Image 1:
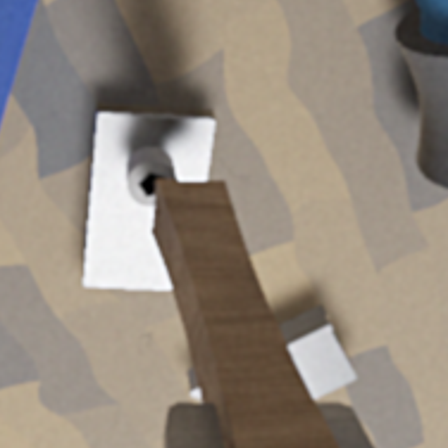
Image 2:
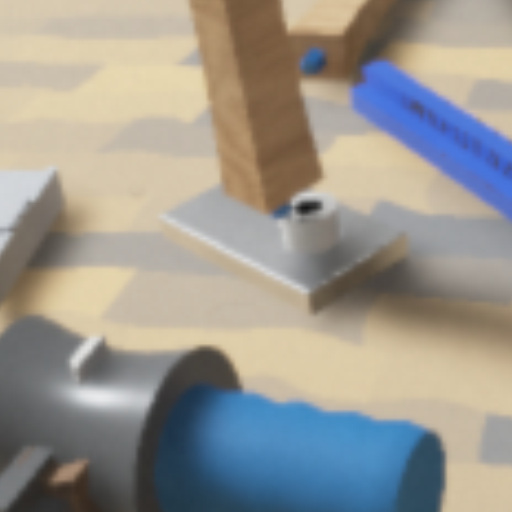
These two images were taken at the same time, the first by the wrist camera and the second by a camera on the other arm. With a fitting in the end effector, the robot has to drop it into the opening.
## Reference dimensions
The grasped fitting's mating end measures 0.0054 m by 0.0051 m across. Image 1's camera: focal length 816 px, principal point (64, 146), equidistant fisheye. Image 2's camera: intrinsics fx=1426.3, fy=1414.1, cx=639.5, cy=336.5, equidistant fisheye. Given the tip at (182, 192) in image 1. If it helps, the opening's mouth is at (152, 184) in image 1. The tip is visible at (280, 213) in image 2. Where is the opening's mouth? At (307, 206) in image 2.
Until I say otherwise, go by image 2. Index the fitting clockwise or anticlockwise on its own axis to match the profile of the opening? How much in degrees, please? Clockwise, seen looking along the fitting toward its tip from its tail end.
0°

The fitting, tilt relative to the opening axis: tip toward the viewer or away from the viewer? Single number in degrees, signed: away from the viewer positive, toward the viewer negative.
2

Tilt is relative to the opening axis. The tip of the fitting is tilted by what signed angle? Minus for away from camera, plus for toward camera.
-2°

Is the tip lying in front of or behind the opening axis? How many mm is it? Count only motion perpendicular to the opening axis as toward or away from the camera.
in front, 3 mm

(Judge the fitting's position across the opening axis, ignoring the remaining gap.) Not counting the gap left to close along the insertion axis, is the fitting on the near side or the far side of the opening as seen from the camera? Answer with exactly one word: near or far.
near

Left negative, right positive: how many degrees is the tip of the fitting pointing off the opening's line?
3°

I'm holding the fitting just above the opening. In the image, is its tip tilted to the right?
Yes

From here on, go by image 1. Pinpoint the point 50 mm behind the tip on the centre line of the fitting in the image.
(234, 345)

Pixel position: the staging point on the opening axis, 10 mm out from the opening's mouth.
(156, 209)

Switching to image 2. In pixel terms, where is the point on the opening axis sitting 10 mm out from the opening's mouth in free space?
(301, 161)

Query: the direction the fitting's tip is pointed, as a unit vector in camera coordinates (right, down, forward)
[0.04, 0.77, 0.64]

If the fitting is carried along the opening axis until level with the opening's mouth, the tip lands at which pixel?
(281, 219)

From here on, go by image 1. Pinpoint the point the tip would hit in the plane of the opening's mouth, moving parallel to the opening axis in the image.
(181, 188)
